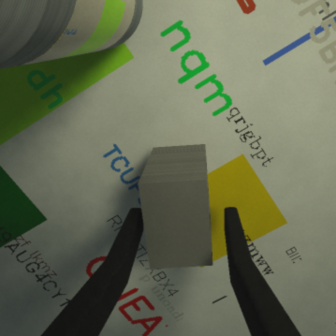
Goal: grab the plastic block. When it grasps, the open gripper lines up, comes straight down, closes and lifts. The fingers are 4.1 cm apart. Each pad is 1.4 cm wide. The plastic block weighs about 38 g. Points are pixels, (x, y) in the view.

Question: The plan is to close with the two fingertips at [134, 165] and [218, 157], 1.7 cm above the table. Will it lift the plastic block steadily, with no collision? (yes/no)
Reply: yes
